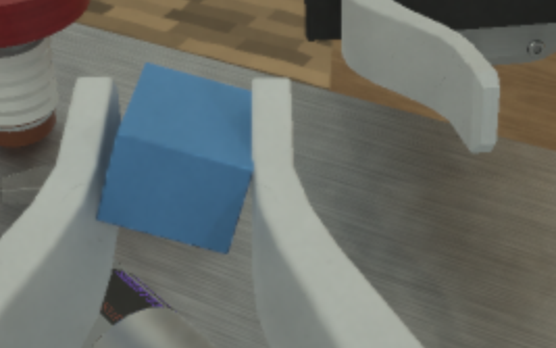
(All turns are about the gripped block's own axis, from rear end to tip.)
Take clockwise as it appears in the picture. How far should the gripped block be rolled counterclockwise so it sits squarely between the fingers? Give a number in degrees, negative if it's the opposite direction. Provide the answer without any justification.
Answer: +15.9

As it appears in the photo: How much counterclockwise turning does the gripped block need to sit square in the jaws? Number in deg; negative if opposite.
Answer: +15.9
